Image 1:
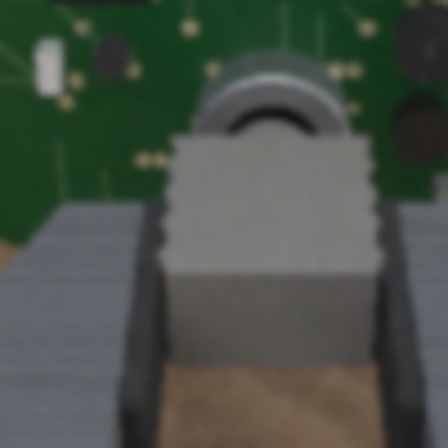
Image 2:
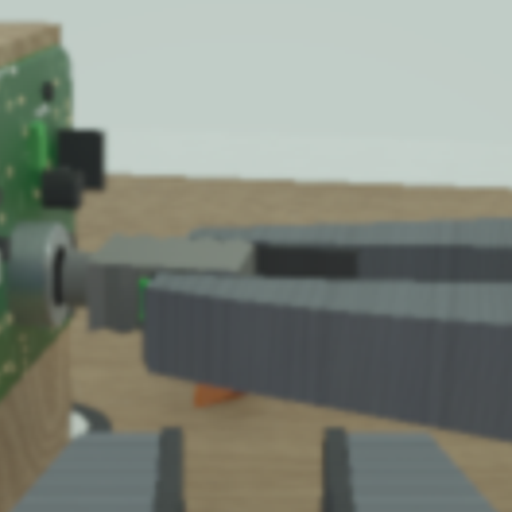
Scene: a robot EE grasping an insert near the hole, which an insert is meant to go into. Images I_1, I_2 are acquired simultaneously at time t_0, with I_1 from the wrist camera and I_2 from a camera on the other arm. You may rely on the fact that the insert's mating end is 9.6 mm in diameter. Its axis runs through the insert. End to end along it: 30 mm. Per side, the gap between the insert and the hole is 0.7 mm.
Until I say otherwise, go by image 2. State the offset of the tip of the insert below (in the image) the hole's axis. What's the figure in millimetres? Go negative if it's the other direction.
0
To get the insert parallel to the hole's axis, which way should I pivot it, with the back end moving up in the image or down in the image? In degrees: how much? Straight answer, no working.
0°
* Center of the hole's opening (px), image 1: (271, 148)
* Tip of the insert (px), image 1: (270, 157)
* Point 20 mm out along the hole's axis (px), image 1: (272, 249)
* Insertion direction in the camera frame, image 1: [0.00, -0.56, 0.83]
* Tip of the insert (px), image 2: (68, 278)
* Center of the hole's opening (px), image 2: (60, 276)
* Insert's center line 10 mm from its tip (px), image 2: (126, 282)
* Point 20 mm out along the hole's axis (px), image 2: (177, 283)
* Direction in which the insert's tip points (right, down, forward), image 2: [-0.99, -0.07, 0.12]
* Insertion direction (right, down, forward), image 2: [-0.99, -0.07, 0.12]
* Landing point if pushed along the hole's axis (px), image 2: (59, 278)
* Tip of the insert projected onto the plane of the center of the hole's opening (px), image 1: (270, 150)
